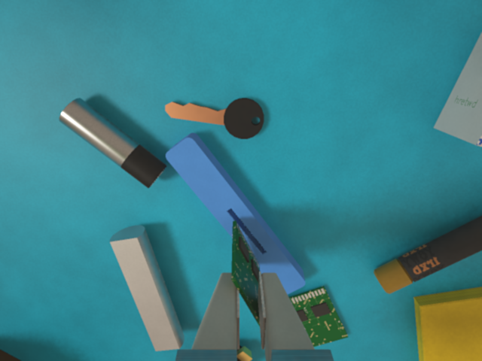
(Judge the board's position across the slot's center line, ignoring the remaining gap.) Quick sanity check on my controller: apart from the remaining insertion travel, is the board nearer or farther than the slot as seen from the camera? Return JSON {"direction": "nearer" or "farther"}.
{"direction": "farther"}
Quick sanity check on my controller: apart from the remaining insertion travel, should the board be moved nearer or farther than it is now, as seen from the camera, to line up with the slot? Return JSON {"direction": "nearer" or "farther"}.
{"direction": "nearer"}
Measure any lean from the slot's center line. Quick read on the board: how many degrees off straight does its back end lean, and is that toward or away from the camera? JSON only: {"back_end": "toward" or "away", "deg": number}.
{"back_end": "away", "deg": 2}
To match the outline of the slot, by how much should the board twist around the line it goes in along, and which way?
Anticlockwise, 12°.
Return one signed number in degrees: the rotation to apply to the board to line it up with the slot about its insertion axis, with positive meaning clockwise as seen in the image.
-12
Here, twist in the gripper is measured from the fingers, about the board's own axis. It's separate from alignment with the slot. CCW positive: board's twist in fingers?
+25°
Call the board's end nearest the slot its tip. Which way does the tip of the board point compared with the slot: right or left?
Left
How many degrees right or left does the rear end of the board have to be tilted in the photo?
4° left.
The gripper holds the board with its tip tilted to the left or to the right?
The tip is tilted to the left.
